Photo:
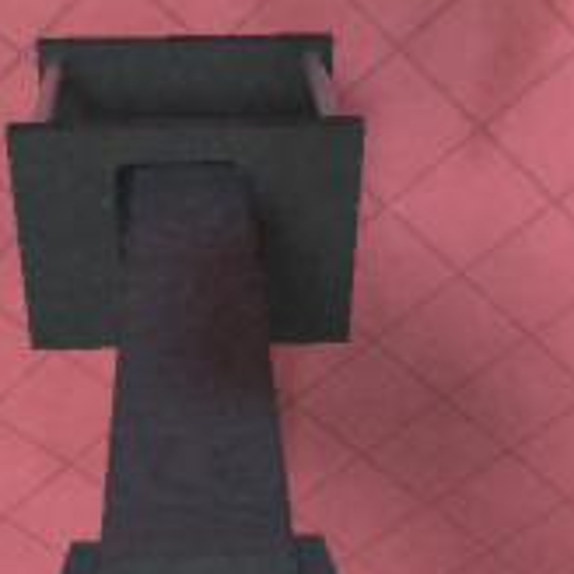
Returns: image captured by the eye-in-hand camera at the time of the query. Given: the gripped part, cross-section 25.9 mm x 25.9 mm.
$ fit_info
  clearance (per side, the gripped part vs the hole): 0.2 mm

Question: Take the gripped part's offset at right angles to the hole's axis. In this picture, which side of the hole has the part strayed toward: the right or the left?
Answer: It has strayed toward the right.

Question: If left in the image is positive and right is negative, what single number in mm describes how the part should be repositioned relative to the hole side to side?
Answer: +2.9 mm

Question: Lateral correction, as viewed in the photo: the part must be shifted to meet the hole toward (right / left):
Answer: Left
